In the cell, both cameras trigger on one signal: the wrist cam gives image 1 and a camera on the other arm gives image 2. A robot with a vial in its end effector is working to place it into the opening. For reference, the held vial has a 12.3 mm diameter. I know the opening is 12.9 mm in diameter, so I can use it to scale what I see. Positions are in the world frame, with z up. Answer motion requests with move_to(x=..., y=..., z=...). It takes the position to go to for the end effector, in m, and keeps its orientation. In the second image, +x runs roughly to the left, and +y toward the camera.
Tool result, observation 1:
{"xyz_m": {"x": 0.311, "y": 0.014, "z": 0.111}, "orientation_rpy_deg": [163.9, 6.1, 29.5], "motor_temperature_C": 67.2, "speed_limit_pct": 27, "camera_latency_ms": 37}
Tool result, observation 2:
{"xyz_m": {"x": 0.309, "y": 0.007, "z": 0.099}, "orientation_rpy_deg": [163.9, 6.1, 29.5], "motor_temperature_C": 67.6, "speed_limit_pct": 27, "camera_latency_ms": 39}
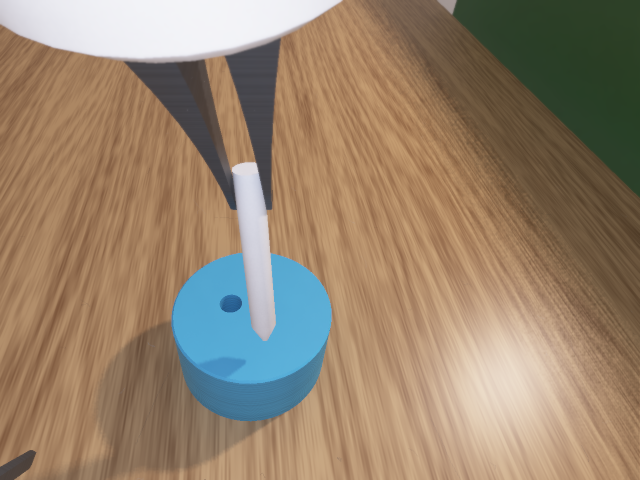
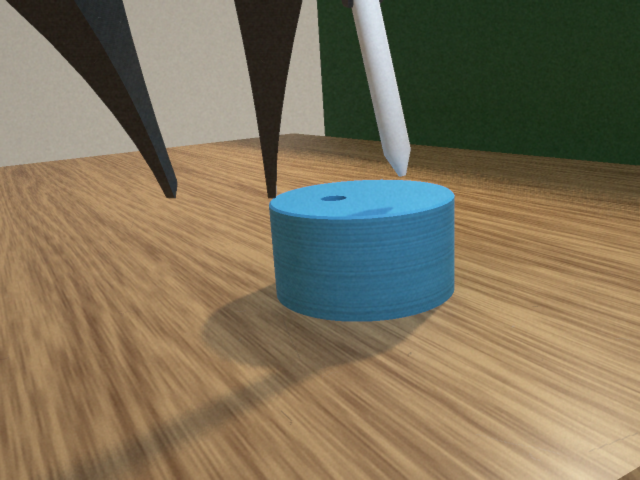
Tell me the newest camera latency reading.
39 ms

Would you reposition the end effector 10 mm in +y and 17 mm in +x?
move_to(x=0.326, y=0.017, z=0.099)

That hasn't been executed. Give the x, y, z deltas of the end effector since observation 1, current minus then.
{"x": -0.002, "y": -0.007, "z": -0.012}
